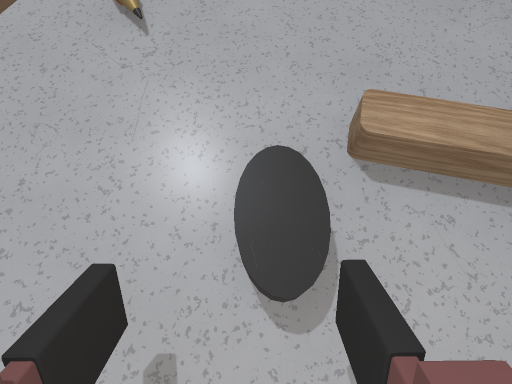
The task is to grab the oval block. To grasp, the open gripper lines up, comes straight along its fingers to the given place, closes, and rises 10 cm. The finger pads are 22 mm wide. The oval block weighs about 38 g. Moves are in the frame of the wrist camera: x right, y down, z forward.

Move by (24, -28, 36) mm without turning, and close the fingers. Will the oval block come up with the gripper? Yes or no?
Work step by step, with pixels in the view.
Open fingertips: (212, 205) and (366, 202)
Their height above the table: 12 mm
Way in: clear.
The fingers overlap it by 21 mm from their tips.
Width at the pads: 40 mm
Once gripped, the pads press on it head-on.
Weight: about 38 g
Center of mass: (280, 219)
The pads can hold that.
Answer: Yes

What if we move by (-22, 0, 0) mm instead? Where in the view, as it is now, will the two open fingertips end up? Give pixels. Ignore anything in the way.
(56, 295) and (271, 292)
